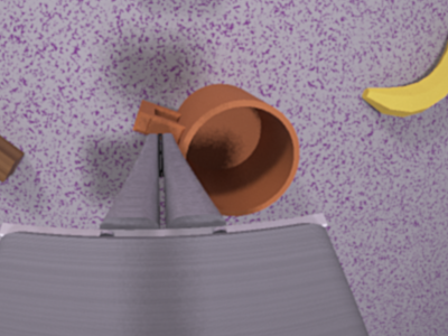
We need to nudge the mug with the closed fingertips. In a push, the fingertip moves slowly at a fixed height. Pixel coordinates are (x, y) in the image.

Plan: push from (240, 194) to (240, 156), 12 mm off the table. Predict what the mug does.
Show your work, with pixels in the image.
In the image, it goes mostly up.
The center of mass is at (218, 138). Projected to the push's height, it's at (214, 130).
The push's line passes right of the center of mass.
Pushing up, right of the center of mass, turns it counterclockwise.
Answer: It slides, and turns counterclockwise by about 10° (seen from above).
